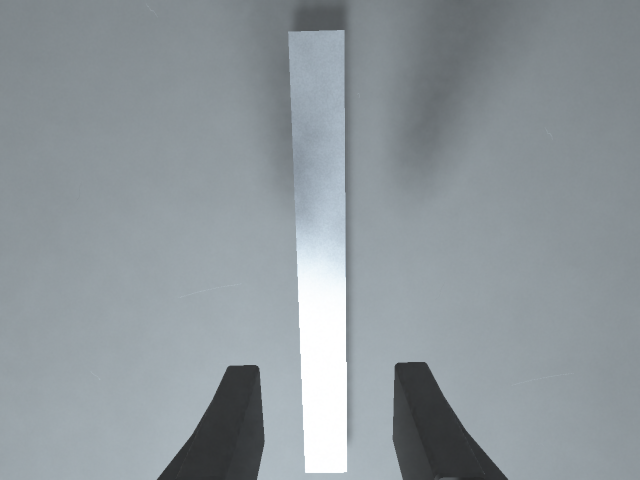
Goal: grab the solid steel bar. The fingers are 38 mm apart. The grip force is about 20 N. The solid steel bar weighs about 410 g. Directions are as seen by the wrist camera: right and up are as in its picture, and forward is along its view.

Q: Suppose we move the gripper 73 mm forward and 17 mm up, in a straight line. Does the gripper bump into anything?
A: Yes.

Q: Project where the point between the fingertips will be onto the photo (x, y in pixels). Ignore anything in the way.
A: [325, 300]

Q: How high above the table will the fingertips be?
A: -7 mm

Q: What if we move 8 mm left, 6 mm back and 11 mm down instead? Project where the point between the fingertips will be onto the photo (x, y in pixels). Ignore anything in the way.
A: [300, 454]

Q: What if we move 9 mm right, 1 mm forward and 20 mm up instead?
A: [359, 333]

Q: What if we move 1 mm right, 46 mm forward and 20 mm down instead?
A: [327, 399]

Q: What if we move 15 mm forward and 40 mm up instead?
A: [326, 262]
